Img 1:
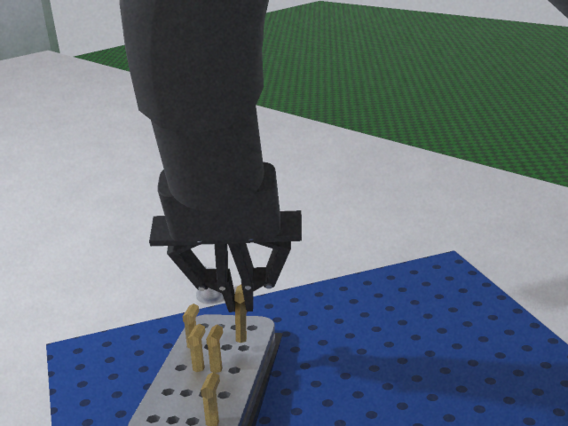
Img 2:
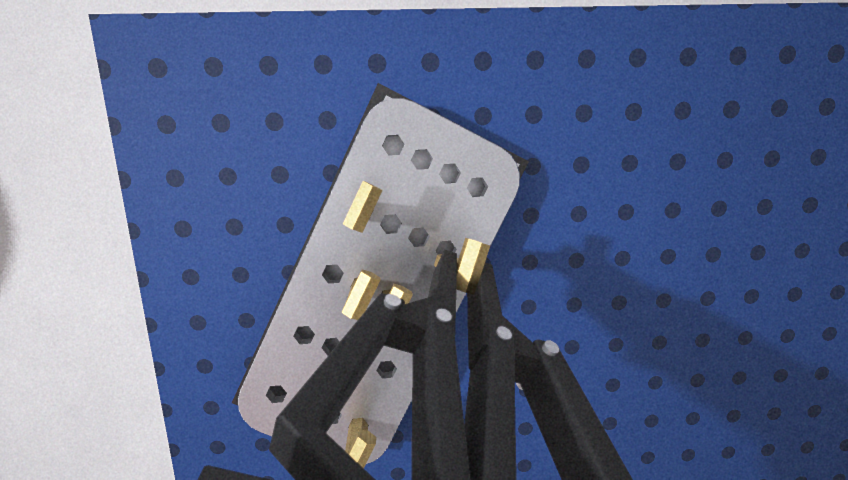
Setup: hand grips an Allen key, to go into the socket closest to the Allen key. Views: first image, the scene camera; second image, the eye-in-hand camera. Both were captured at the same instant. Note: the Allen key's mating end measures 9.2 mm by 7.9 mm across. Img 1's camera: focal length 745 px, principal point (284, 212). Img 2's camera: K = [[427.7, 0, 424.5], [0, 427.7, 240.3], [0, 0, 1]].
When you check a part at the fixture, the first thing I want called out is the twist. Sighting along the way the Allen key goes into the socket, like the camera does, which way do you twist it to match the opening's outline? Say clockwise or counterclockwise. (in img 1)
clockwise
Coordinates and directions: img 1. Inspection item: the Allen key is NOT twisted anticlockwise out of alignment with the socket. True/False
False
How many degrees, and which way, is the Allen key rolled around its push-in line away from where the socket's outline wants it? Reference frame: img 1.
8° counterclockwise.
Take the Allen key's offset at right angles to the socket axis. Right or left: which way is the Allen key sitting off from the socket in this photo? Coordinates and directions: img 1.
left
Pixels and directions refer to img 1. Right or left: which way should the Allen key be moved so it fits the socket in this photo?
right
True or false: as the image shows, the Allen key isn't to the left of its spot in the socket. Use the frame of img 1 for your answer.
False
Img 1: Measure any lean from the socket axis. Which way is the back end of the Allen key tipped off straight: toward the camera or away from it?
The back end is tipped away from the camera.
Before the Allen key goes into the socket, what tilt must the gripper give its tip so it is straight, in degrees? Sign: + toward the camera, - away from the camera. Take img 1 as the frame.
-5°
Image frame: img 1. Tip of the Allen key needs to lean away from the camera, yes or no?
Yes
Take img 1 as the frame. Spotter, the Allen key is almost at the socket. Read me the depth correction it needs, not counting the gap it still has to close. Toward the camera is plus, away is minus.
-4.0 mm
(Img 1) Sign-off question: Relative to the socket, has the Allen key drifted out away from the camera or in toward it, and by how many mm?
In toward the camera, 4.0 mm
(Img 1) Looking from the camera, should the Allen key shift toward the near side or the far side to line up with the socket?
Far side
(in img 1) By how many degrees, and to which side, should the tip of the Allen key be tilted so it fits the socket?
4° to the right
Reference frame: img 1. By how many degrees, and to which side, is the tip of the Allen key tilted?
4° to the left
